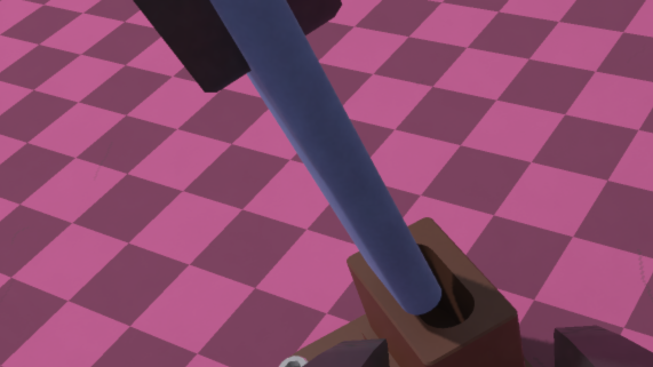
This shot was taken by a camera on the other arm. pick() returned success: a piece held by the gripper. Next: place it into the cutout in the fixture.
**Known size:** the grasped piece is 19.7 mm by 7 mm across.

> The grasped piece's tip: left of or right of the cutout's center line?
left
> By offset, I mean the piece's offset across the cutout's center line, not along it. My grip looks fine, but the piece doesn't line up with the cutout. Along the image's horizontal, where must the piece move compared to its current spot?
To the right of it.
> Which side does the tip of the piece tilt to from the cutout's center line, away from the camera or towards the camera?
away
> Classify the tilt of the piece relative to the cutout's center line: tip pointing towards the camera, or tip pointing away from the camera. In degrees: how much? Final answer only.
away, 4°
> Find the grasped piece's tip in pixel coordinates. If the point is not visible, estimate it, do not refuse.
[402, 273]
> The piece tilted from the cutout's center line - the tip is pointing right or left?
right
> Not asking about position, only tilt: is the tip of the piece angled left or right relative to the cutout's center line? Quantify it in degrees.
right, 9°
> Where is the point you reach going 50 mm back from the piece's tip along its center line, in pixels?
[252, 20]
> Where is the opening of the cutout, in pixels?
[427, 283]
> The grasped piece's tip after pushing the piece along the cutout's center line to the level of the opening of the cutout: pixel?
[407, 291]
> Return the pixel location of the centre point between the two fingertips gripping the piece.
[266, 42]
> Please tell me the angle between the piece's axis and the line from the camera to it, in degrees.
42°
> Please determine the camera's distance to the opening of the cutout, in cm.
13.8 cm
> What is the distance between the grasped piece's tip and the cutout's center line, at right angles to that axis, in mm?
3.7 mm
